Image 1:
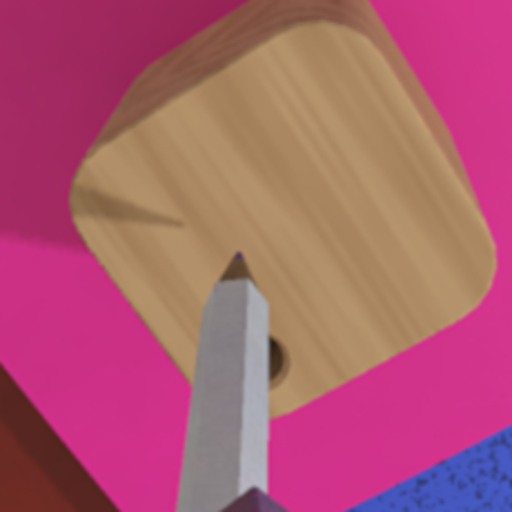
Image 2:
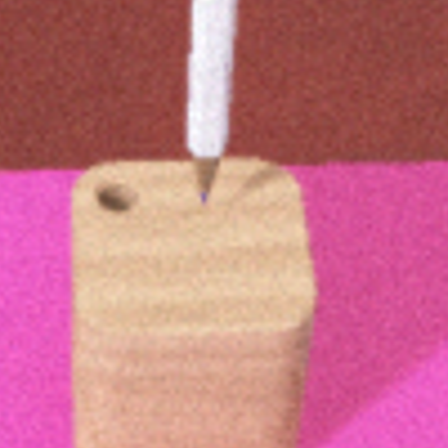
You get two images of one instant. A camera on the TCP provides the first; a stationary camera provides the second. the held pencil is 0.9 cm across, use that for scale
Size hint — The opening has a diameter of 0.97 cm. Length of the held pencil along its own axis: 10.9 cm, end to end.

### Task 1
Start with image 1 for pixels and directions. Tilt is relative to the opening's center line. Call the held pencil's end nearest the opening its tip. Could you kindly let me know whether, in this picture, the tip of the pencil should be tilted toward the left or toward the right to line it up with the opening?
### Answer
The tip should be tilted toward the right.
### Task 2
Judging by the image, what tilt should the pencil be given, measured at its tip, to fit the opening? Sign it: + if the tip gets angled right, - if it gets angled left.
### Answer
2°
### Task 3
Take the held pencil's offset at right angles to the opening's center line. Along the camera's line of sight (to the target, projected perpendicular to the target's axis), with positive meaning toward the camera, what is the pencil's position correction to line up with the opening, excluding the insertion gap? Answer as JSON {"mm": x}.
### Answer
{"mm": -21.3}
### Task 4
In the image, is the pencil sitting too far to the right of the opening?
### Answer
No
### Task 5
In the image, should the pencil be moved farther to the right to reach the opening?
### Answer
Yes
